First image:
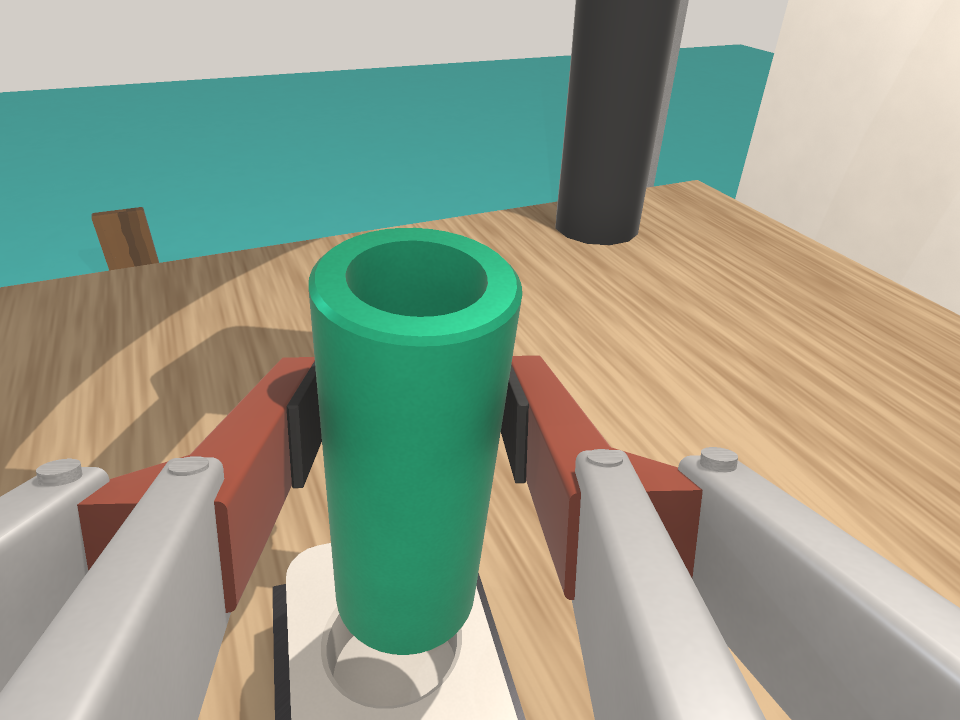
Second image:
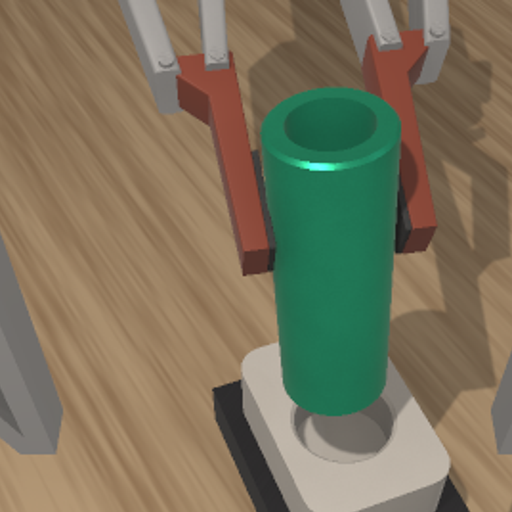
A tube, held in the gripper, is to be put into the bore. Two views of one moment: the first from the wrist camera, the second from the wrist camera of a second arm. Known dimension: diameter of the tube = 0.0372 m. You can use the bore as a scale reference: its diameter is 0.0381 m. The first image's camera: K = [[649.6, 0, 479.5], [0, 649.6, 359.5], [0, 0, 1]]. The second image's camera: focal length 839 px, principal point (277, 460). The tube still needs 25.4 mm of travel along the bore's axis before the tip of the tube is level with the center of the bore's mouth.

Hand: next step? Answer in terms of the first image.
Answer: Swing the tube's tail end 3.1° left and 4.0° to the far side, pivoting on its tip. Shift the tube 0.5 cm left and 0.2 cm to the far side. Then guide it straight in.
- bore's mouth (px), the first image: (392, 637)
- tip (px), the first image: (406, 587)
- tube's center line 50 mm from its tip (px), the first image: (410, 462)
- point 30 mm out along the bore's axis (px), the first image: (386, 574)
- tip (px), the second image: (334, 375)
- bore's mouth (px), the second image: (343, 418)
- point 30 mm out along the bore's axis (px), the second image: (349, 367)
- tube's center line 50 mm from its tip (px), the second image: (332, 266)
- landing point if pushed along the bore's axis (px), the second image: (330, 417)
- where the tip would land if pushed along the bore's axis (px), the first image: (409, 640)

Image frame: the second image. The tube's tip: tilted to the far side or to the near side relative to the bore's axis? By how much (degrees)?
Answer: near side, 2.4°

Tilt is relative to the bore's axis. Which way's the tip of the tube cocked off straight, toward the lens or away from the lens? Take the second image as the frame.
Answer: Toward

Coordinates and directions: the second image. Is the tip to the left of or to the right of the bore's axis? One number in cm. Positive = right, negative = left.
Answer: -0.5
